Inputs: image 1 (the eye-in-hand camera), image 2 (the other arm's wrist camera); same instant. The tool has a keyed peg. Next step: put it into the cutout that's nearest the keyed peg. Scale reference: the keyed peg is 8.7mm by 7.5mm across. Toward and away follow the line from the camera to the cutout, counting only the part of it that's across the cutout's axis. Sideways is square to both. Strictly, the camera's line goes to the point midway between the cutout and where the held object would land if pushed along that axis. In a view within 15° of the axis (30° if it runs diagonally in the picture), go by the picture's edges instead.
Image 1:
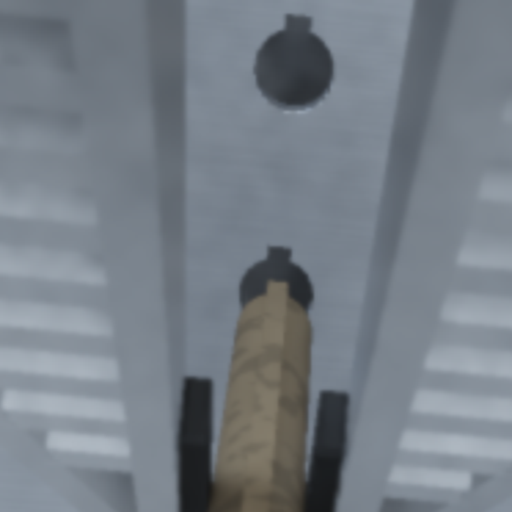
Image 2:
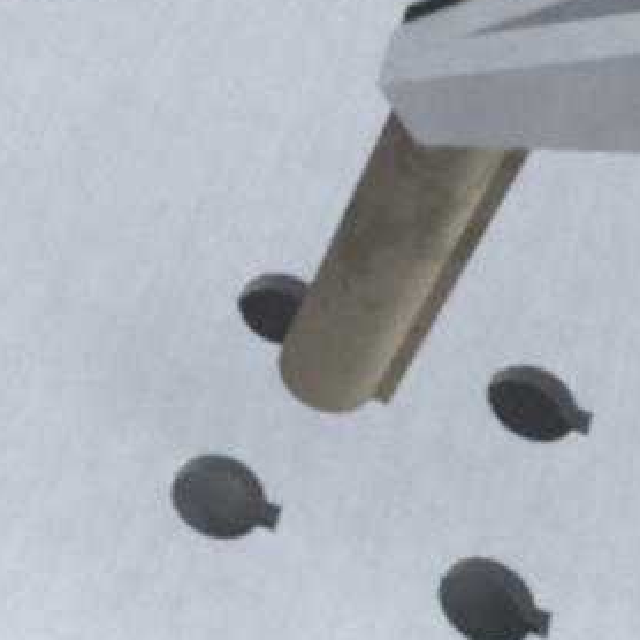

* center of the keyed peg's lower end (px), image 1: (274, 332)
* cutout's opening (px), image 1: (276, 295)
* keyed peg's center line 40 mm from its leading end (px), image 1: (258, 493)
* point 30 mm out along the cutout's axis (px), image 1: (268, 393)
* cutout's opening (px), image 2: (218, 495)
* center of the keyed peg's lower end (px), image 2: (327, 370)
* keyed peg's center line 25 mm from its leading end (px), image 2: (432, 161)
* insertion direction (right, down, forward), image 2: [-0.10, 0.60, 0.79]
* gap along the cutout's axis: 22.2 mm
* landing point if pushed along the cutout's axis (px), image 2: (256, 511)
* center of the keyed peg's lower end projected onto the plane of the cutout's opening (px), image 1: (279, 265)
